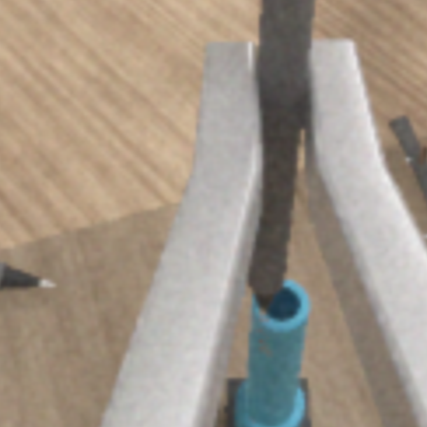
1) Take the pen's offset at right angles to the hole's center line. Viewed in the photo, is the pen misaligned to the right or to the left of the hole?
Left

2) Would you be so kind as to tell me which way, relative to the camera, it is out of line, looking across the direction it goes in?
Toward the camera

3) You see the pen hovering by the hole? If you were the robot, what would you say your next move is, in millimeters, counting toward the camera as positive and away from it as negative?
-3.8 mm

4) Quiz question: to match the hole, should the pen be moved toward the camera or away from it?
Away from it
